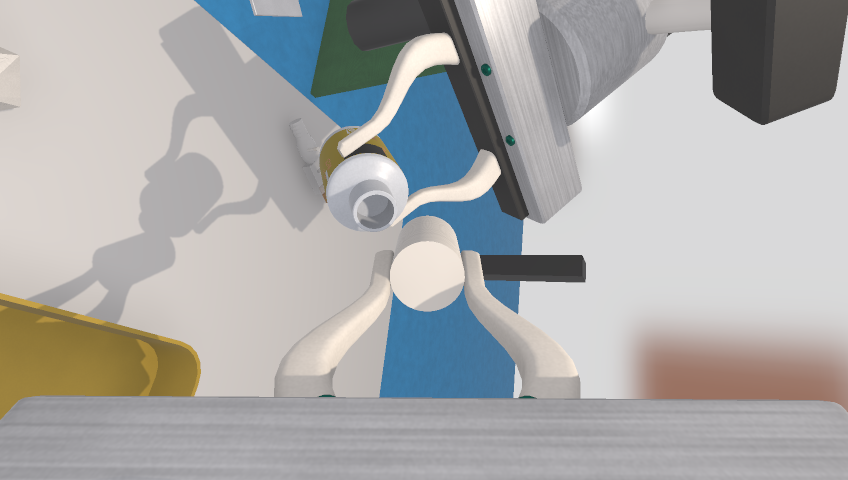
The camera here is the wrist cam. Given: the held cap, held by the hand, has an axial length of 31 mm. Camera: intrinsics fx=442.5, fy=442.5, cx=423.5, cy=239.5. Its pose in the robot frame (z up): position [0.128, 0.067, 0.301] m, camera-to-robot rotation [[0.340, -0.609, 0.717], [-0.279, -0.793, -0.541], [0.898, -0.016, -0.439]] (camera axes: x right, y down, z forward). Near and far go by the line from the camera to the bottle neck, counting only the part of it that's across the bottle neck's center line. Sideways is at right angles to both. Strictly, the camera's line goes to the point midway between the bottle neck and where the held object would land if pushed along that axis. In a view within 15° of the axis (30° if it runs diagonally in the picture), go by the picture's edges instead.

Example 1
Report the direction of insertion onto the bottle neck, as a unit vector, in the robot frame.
[0.80, 0.00, -0.60]

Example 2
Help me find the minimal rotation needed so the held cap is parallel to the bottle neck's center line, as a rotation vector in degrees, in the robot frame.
[11, 11, 14]

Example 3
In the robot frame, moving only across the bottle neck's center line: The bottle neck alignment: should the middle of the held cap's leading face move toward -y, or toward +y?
+y

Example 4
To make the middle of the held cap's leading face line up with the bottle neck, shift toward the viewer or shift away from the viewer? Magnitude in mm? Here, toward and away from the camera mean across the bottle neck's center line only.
Toward, 10.1 mm

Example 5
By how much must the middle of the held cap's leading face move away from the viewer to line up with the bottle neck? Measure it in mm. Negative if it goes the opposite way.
-10.1

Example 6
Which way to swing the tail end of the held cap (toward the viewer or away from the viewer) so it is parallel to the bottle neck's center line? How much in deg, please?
Away, 19 degrees

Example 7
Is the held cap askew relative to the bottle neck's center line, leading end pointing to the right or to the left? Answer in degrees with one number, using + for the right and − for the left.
9

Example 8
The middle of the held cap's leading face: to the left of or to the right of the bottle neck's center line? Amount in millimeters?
Right, 11.4 mm

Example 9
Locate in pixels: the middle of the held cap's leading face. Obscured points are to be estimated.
(427, 244)

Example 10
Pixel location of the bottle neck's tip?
(375, 212)

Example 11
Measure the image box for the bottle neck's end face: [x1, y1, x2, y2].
[352, 190, 398, 232]

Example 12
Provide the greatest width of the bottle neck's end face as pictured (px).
46 px

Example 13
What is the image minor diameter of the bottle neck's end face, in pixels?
41 px

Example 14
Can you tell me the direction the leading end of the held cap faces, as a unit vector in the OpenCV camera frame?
[0.01, -0.28, 0.96]

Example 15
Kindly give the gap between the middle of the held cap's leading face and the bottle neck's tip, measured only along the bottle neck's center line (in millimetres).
19.9 mm

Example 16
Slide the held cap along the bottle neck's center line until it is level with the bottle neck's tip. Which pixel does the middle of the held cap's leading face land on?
(413, 219)

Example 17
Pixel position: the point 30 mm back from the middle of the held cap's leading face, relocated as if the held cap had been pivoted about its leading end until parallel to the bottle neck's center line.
(455, 294)

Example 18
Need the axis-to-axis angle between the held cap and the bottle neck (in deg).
21 degrees
